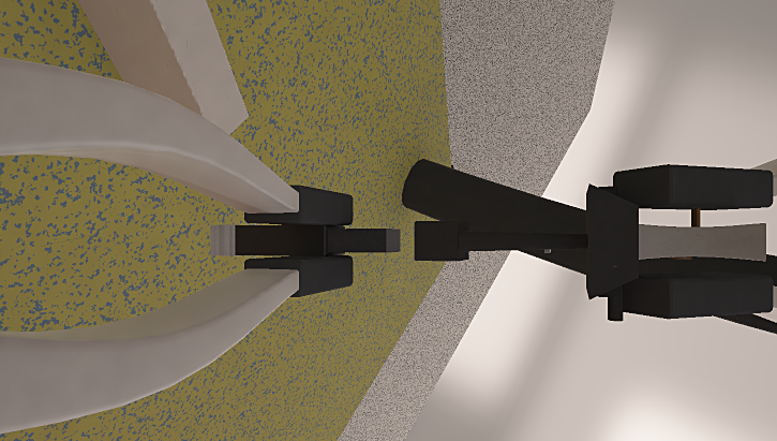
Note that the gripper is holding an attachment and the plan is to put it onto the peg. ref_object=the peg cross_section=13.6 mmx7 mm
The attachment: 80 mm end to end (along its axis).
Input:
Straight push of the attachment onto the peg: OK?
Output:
Yes. It's lined up and straight, so push it straight on.

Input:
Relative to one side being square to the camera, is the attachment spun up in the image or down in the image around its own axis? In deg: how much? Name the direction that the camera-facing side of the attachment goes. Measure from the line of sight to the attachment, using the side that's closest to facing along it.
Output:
0°

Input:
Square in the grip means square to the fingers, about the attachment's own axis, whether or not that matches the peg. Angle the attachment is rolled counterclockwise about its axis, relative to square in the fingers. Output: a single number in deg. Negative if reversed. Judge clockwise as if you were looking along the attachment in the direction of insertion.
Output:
0
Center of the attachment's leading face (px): [421, 240]
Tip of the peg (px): [393, 240]
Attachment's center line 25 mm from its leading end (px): [510, 241]
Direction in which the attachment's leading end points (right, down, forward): [-0.92, 0.00, 0.39]
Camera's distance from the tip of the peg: 16.5 cm
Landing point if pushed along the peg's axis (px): [393, 240]
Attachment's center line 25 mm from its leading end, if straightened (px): [510, 241]
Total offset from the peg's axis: 0 mm
